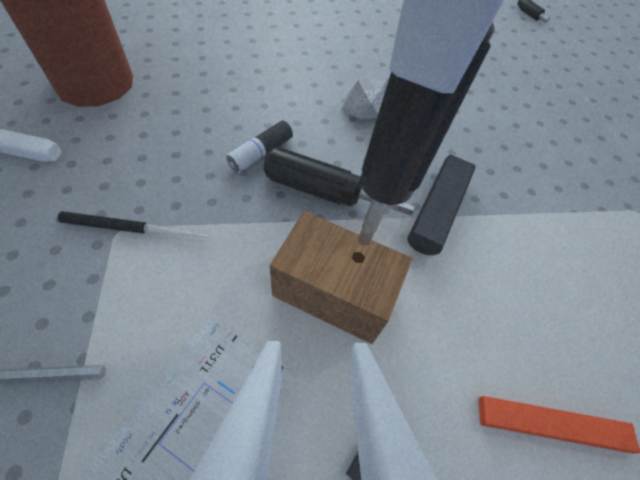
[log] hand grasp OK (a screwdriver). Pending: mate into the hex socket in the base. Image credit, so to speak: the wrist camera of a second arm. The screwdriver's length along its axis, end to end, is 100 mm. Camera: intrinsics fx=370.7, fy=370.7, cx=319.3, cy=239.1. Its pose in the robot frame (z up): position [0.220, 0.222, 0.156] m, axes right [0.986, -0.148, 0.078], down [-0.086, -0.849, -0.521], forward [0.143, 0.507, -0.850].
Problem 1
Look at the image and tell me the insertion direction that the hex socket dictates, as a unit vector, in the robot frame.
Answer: [0.00, 0.00, -1.00]
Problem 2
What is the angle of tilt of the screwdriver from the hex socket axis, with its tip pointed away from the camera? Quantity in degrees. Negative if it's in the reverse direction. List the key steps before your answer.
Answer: If it were straight, the screwdriver would be seen about 33° from end-on
It's seen about 37° from end-on
Its back end leans 37 - 33 = 4° further from the camera, so its tip points nearer to the camera
Answer: -4
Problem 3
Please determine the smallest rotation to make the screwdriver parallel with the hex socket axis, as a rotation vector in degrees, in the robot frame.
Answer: [2, -3, 0]
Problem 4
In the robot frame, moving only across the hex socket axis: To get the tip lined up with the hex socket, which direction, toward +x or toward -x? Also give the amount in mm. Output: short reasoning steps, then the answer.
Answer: Move to the right ≈ 0.0 mm, along [0.88, -0.47, 0.00]
Move further from the camera ≈ 0.0 mm, along [0.47, 0.88, 0.00]
x: 0.0 × 0.88 + 0.0 × 0.47 = 0.0 mm
Answer: 0.0 mm
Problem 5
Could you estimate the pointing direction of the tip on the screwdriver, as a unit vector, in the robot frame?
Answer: [-0.05, -0.04, -1.00]
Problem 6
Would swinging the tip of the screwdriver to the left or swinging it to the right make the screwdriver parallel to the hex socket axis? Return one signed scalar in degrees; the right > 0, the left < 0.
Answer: 2
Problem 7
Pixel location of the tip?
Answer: (364, 240)
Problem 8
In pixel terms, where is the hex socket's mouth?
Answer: (358, 257)
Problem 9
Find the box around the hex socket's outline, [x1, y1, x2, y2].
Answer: [351, 251, 365, 263]
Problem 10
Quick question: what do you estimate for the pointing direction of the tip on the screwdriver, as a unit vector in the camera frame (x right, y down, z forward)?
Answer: [-0.12, 0.56, 0.82]
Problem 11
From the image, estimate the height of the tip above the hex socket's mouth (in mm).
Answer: 15.8 mm
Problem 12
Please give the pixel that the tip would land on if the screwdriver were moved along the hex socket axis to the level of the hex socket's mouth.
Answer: (358, 257)
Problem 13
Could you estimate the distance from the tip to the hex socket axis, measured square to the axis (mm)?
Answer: 0.0 mm
